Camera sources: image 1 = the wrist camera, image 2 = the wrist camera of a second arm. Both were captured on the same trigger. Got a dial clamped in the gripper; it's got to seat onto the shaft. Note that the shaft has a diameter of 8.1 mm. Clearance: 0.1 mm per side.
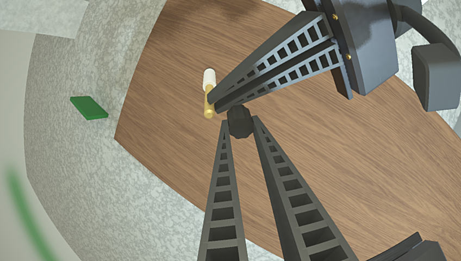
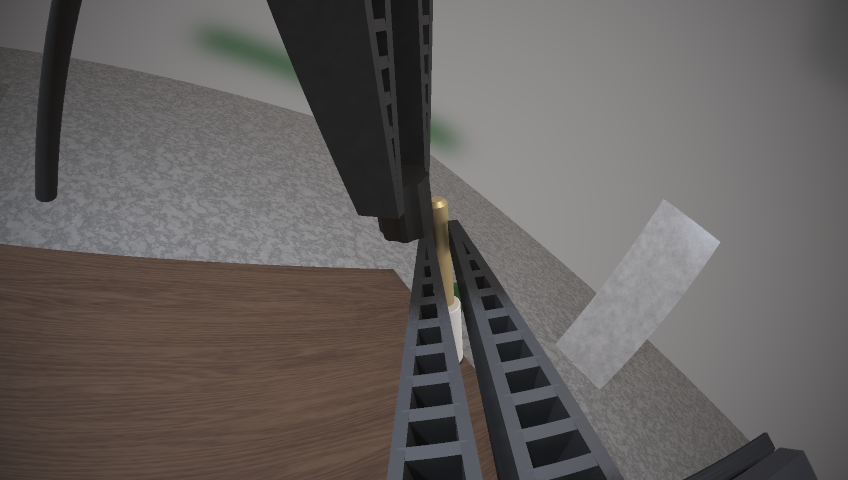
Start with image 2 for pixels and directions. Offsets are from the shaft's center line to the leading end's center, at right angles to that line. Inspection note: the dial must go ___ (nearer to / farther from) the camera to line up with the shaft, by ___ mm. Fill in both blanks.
Farther from, 19 mm
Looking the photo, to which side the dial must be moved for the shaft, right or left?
Right
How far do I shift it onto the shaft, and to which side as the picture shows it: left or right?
11 mm to the right
